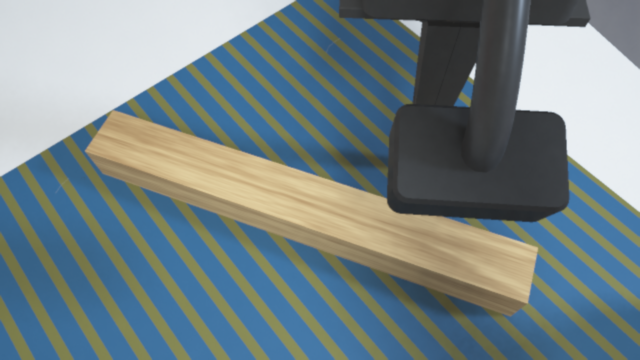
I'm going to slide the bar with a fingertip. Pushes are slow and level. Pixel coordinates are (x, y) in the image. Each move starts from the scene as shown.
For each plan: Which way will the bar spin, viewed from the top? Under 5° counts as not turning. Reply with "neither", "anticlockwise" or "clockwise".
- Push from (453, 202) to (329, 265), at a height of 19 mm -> clockwise
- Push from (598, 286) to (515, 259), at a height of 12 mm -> neither
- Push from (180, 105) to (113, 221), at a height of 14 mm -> anticlockwise
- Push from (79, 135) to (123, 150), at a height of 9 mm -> neither
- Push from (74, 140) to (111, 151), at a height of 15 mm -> neither
